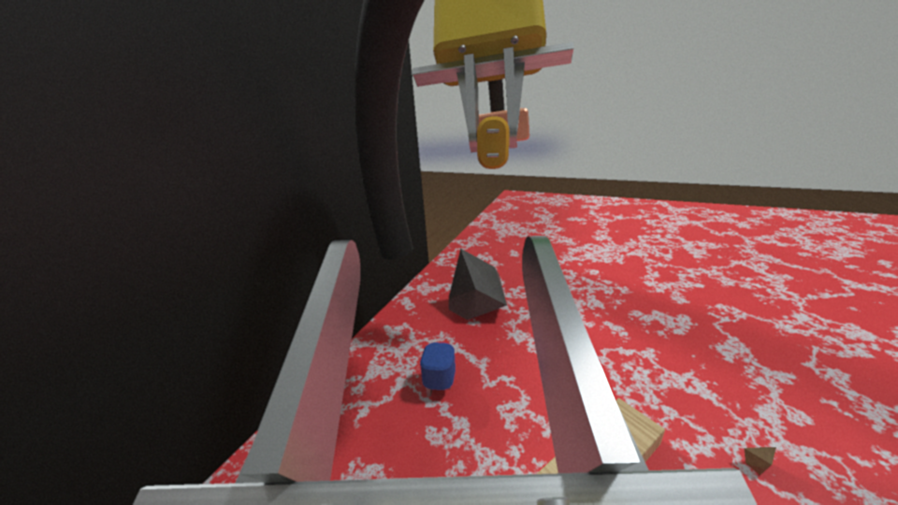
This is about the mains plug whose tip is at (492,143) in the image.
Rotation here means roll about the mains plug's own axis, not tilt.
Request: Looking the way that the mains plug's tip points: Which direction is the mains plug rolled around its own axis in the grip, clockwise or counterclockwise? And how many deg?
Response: counterclockwise, 4°
